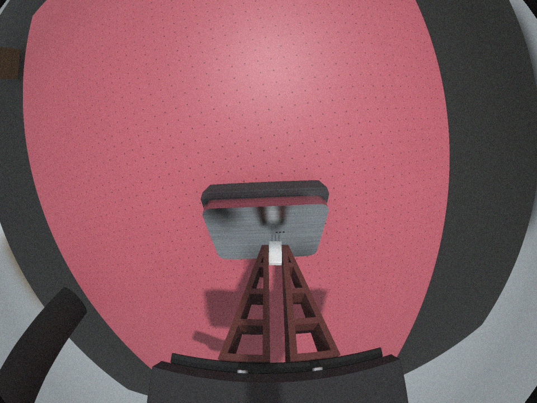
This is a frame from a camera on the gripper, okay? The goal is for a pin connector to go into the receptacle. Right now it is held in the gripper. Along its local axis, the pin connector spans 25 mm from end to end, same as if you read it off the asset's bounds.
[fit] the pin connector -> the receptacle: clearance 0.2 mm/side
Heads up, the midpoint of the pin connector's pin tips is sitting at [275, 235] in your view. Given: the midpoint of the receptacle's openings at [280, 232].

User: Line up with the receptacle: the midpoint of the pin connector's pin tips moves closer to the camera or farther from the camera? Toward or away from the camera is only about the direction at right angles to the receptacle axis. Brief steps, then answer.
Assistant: Tip at [275, 235], receptacle at [280, 232]
Gap along the axis ≈ 0.4 mm
Pushed straight in, it lands at [275, 235]
Its miss has a component of 2.6 px farther from the camera
Scale that way ≈ 0.82 px/mm
Offset = 2.6 / 0.82 = 3.2 mm
=> Closer

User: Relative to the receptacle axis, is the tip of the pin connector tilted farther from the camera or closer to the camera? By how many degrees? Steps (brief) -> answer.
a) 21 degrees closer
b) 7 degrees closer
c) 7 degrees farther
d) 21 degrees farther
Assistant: If it were straight, the pin connector would be seen about 54° from end-on
It's seen about 47° from end-on
Its back end leans 54 - 47 = 7° closer to the camera, so its tip points farther from the camera
=> c

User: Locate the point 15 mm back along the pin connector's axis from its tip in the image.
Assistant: [275, 251]

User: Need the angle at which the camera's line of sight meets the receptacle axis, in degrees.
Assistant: 53

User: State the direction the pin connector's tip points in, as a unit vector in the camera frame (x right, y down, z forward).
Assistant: [0.04, -0.61, 0.79]

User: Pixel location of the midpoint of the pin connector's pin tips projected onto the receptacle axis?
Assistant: [280, 232]

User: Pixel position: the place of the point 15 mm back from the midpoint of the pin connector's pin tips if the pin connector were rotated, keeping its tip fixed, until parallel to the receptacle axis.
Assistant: [276, 253]
